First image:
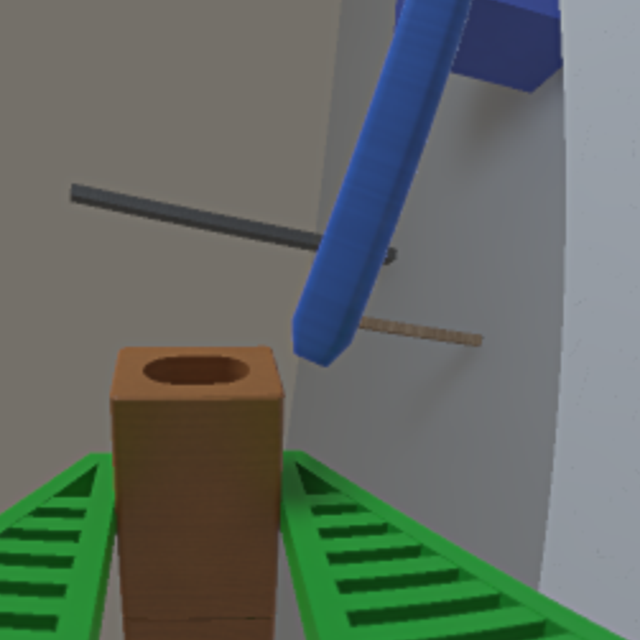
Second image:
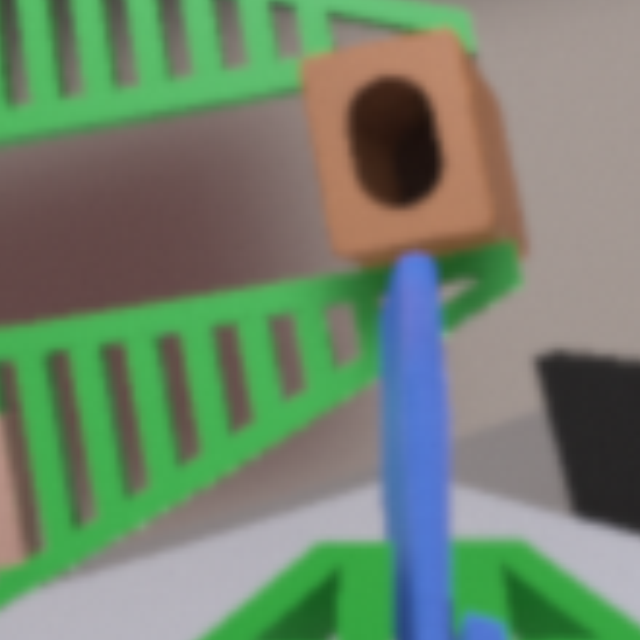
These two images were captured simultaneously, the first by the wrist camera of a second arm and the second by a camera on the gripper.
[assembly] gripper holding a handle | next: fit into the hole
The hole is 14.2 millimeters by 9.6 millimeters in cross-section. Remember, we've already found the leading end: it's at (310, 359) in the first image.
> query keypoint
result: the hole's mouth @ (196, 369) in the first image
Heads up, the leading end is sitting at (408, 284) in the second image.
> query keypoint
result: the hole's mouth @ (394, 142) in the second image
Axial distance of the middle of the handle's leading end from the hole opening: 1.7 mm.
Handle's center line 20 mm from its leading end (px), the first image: (364, 217)
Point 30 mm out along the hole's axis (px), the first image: (195, 145)
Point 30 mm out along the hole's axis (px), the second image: (345, 99)
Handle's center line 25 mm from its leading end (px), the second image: (411, 358)
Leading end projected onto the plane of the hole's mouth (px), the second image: (410, 285)
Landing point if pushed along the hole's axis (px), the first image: (310, 370)
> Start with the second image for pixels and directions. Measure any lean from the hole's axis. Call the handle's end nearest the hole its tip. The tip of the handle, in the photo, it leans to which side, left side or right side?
left
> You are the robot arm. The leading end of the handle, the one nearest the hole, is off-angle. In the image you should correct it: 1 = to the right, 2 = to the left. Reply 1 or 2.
1
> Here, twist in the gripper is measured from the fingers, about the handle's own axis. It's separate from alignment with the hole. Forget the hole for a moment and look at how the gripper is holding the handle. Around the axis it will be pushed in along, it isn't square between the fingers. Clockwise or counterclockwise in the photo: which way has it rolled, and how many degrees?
clockwise, 18.3 degrees
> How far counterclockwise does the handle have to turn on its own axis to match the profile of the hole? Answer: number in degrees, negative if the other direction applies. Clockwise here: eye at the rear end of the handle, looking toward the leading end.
29.7
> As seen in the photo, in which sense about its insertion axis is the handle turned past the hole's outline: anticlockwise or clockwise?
clockwise
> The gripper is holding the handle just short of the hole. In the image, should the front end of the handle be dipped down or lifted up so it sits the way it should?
down
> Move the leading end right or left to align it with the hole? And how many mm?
1.8 mm left
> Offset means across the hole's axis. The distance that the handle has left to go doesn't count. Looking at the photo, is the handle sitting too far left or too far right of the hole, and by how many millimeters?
Too far right, 1.8 mm
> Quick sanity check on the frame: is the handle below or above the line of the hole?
Below
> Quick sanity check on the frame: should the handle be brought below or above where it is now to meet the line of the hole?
Above
